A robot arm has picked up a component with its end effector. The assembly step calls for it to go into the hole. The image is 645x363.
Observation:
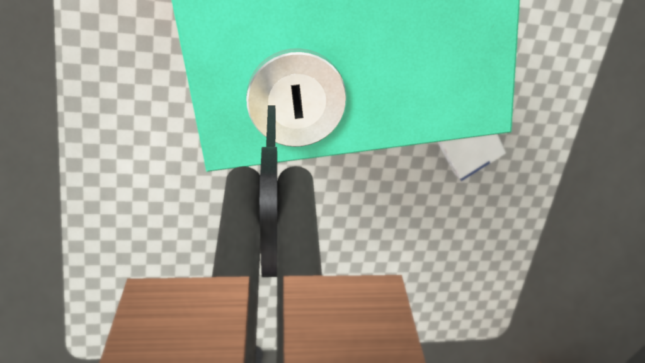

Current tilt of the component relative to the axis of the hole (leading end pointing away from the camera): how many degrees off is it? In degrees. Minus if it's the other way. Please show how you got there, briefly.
Leading end at [272, 117]
50 mm back along its center line: [269, 234]
If it were straight, that would be at [283, 228]
The difference has a component of 4.5 px away from the camera
At about 4.82 px/mm, that's 4.5 / 4.82 = 0.9 mm
Its back end leans asin(0.9 / 50) = 1° that way, so its leading end points toward the camera
=> -1
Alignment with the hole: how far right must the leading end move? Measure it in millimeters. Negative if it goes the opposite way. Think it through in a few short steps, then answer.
Leading end at [272, 117], hole at [297, 101]
Gap along the axis ≈ 8.5 mm
Pushed straight in, it lands at [270, 104]
Its miss has a component of 26.6 px left
Scale that way ≈ 3.91 px/mm
Offset = 26.6 / 3.91 = 6.8 mm
=> 6.8
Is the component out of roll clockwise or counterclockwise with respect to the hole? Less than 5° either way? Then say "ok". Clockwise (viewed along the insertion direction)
clockwise
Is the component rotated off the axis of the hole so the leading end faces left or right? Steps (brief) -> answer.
Leading end at [272, 117]
50 mm back along its center line: [269, 234]
If it were straight, that would be at [283, 228]
The difference has a component of 15.3 px left
At about 5.75 px/mm, that's 15.3 / 5.75 = 2.7 mm
Its back end leans asin(2.7 / 50) = 3° that way, so its leading end points right
=> right
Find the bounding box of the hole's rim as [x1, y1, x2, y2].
[290, 84, 303, 119]
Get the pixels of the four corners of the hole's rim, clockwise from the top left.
[290, 85], [299, 84], [303, 118], [294, 119]
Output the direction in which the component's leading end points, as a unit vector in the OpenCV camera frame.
[-0.05, -0.50, 0.86]
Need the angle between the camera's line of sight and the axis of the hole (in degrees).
22°
